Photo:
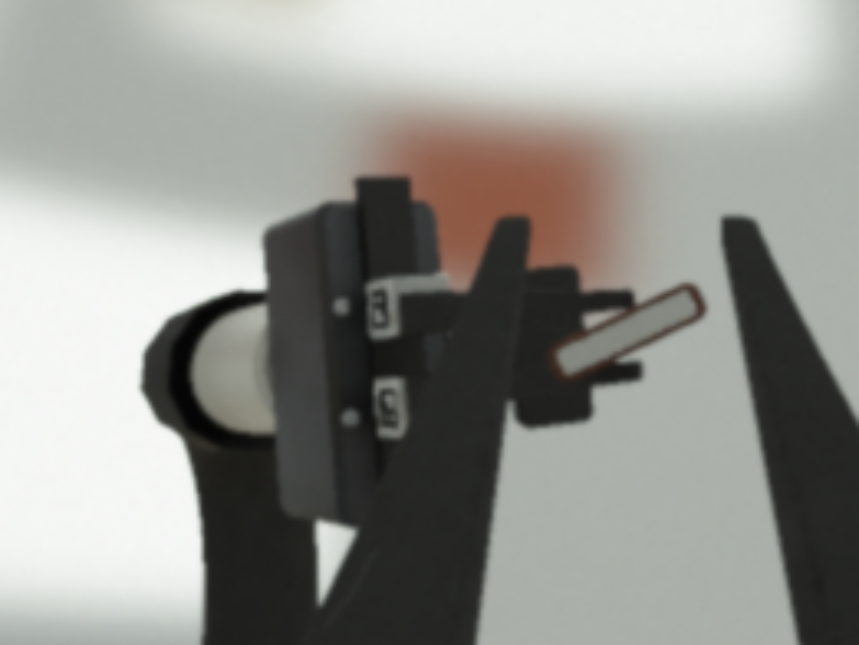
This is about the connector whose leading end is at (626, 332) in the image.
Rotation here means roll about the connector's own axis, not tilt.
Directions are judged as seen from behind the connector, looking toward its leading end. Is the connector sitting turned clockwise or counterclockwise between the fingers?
clockwise
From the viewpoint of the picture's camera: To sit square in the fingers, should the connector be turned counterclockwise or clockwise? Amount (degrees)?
clockwise, 19 degrees
